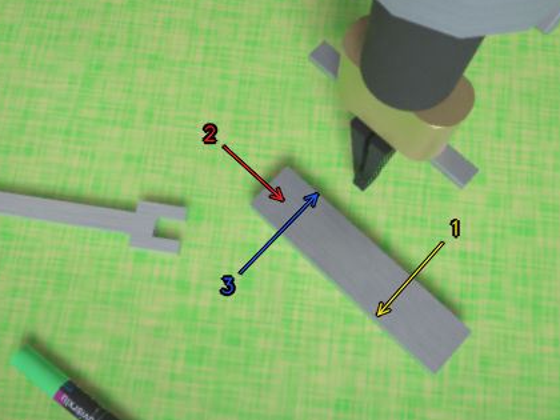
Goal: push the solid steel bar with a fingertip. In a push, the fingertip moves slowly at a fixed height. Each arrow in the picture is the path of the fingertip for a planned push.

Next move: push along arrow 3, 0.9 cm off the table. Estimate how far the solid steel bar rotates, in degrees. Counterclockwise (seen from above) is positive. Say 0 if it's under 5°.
-27
